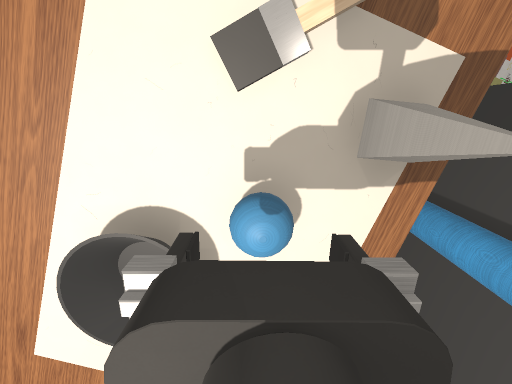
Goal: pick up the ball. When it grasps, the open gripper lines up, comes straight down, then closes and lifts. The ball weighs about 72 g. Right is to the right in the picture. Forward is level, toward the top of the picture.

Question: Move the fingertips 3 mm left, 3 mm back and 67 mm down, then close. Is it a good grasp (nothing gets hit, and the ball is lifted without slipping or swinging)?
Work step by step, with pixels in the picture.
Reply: Open fingertips: (211, 210) and (303, 211)
Their height above the table: 46 mm
Way in: clear.
The fingers overlap it by 13 mm from their tips.
They meet a corner or a slope.
That's too steep for friction to hold.
Answer: No
